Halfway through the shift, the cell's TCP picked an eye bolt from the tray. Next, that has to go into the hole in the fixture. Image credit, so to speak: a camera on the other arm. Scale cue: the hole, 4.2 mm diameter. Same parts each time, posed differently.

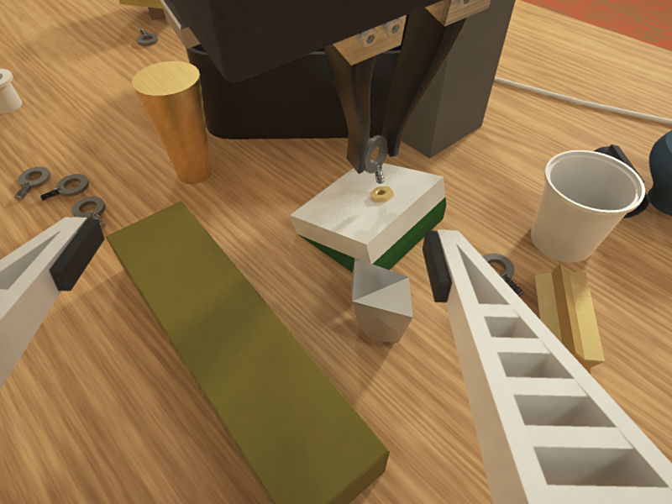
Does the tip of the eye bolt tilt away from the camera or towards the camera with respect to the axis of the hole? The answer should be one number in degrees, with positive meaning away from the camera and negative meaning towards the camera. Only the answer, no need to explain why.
17
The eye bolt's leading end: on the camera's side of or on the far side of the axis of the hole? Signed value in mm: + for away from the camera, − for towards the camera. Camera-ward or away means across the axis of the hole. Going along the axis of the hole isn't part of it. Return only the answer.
-2
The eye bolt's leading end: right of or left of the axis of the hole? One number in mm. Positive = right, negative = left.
1
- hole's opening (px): (381, 192)
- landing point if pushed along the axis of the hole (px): (382, 193)
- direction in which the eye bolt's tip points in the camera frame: [0.22, 0.54, 0.81]

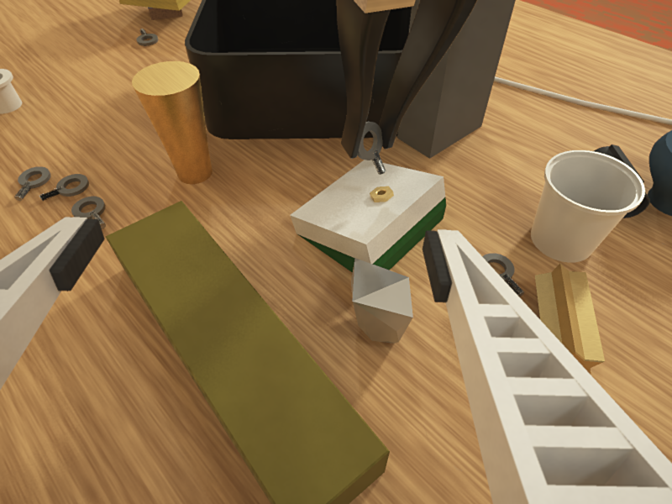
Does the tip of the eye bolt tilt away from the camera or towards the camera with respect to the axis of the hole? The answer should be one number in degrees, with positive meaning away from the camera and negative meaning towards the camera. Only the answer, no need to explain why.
3
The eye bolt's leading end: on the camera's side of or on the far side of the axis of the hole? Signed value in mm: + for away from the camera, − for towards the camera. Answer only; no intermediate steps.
-1
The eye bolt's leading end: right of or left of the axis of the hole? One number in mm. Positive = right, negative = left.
2
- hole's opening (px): (381, 192)
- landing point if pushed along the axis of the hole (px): (385, 192)
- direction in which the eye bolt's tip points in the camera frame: [0.40, 0.68, 0.61]

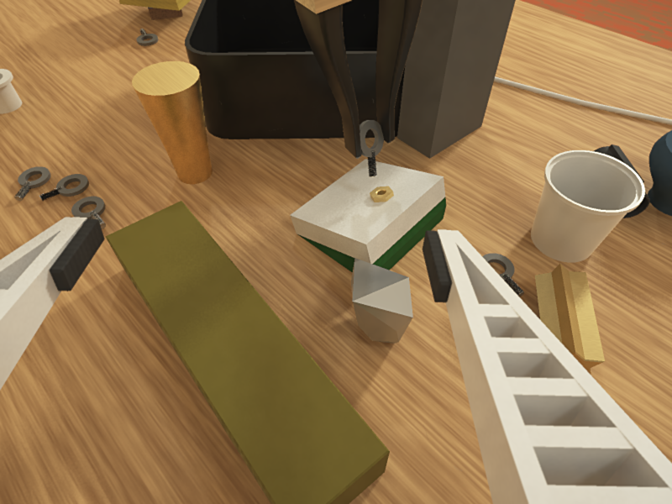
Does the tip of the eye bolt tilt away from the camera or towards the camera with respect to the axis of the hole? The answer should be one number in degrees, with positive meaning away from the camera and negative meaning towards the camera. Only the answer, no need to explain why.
-19
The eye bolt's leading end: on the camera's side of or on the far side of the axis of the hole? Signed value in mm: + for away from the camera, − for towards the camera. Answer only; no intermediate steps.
1
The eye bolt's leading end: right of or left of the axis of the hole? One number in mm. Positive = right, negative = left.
-2
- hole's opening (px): (381, 192)
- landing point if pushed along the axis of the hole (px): (376, 192)
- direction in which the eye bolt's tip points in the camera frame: [0.10, 0.94, 0.32]

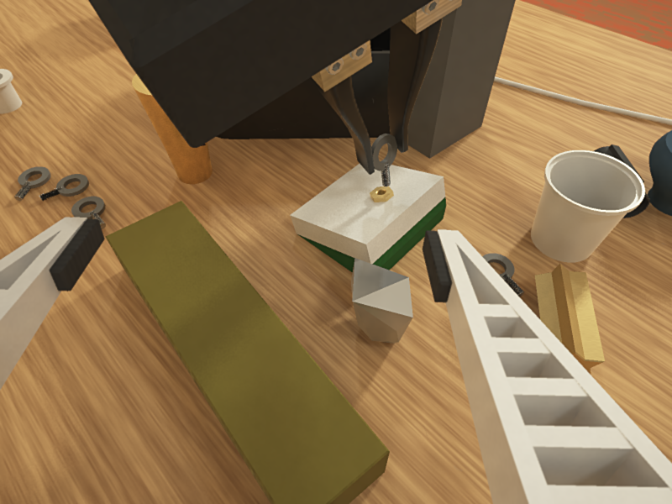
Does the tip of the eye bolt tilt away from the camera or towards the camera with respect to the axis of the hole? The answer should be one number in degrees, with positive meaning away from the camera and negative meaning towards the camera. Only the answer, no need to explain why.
4
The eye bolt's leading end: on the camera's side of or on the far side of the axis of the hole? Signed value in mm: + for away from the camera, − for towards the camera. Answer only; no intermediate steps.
-1
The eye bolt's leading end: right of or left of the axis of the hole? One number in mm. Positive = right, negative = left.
3
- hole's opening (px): (381, 192)
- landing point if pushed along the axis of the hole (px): (387, 191)
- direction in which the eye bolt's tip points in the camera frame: [0.15, 0.73, 0.66]

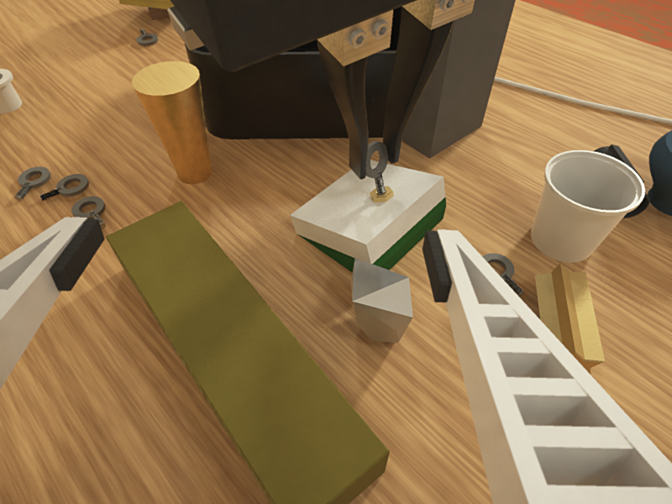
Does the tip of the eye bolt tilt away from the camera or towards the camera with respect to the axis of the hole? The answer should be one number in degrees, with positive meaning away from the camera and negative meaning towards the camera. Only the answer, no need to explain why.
0
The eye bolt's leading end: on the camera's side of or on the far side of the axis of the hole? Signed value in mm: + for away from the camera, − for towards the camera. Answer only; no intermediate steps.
0
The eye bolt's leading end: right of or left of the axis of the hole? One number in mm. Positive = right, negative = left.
0
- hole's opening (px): (381, 192)
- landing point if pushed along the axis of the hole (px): (381, 192)
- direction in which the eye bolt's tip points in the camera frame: [0.22, 0.77, 0.60]

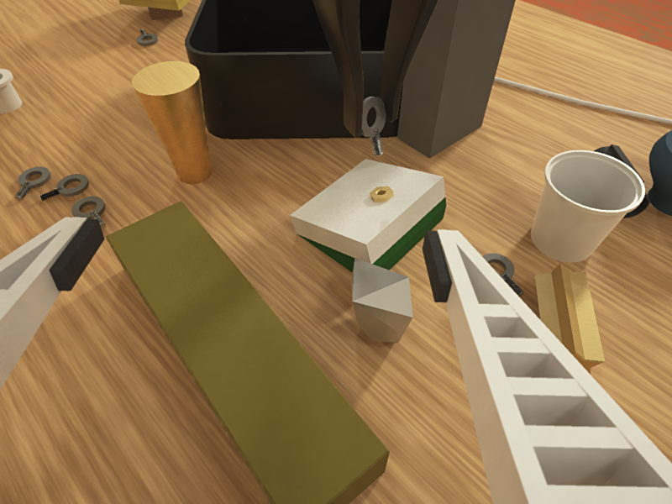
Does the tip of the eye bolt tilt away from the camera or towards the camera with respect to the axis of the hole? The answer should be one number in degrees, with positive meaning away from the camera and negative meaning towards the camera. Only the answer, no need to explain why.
0
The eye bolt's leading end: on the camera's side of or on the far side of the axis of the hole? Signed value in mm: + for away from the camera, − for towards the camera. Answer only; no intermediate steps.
-4
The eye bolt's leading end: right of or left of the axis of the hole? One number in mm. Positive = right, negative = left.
2
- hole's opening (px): (381, 192)
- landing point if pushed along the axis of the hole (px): (386, 195)
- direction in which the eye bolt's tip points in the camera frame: [0.22, 0.77, 0.60]

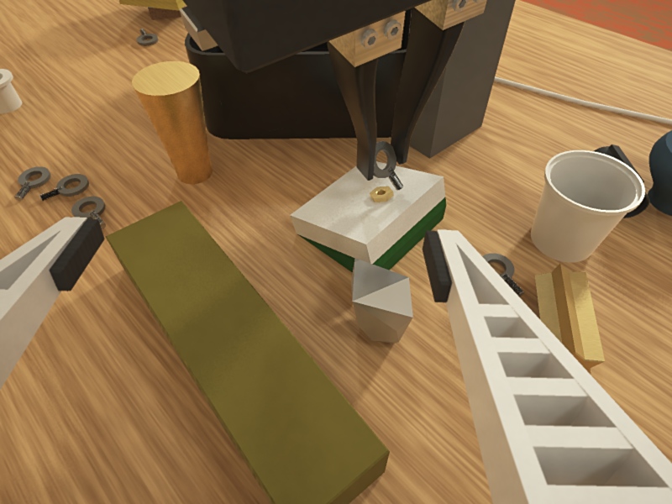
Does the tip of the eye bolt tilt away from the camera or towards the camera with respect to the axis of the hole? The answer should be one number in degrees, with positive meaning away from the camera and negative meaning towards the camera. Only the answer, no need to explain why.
-1
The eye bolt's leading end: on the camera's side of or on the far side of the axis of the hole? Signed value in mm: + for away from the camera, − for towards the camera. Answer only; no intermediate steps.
-1
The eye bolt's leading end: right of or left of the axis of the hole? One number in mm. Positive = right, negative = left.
9
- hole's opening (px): (381, 192)
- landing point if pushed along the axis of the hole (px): (400, 189)
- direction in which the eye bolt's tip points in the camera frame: [0.55, 0.67, 0.51]

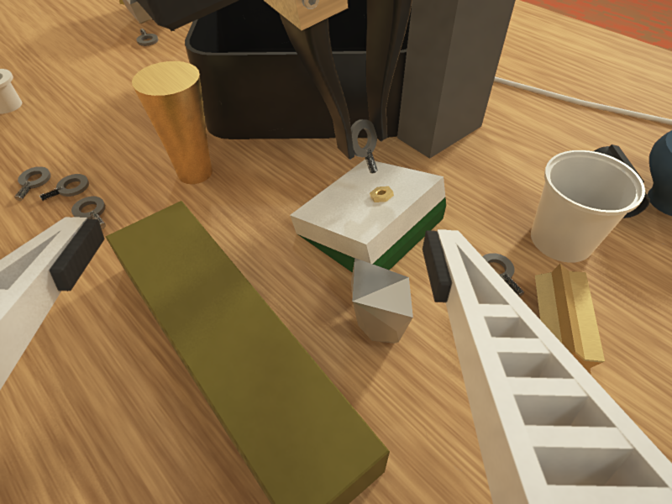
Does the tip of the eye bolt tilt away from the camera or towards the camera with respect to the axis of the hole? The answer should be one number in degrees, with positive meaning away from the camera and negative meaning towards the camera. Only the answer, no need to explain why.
-3
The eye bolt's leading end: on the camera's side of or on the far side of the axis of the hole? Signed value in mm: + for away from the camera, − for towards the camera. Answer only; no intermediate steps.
3
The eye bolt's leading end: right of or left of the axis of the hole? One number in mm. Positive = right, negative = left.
-1
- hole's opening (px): (381, 192)
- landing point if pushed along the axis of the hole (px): (377, 189)
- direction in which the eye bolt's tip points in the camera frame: [0.34, 0.77, 0.54]
